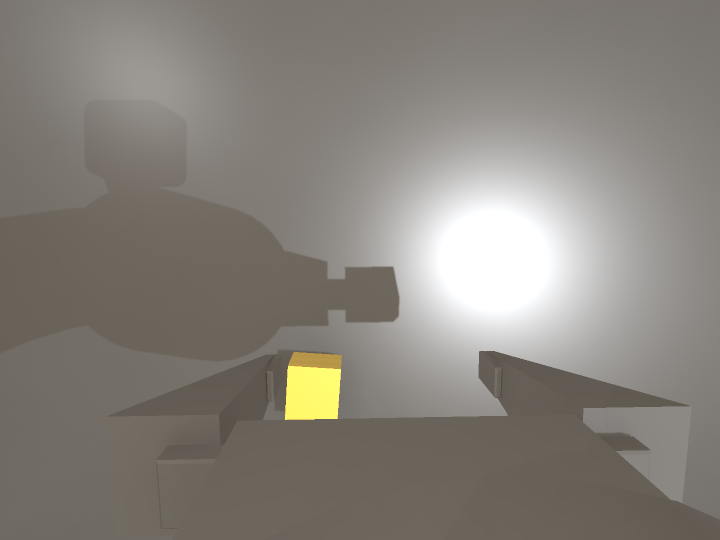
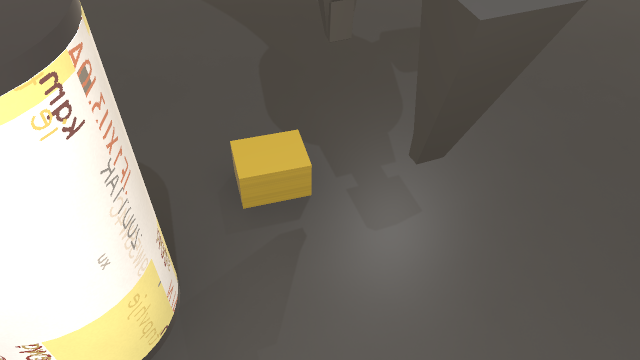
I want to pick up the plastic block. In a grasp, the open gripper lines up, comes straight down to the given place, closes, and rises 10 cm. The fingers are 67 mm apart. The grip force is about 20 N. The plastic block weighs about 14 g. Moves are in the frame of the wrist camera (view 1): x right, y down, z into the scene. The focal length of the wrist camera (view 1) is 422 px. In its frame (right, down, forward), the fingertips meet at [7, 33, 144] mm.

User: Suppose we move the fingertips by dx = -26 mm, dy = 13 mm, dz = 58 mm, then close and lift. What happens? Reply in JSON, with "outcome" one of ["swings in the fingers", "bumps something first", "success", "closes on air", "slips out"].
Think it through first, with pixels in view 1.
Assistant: Open fingertips: [250, 366] and [390, 364]
Their height above the table: 9 mm
Way in: clear.
The fingers overlap it by 10 mm from their tips.
Width at the pads: 24 mm
Once gripped, the pads press on it head-on.
Weight: about 14 g
Center of mass: [314, 391], 14 mm horizontally from the middle of where it's gripped
The pads can hold that.
Answer: {"outcome": "success"}
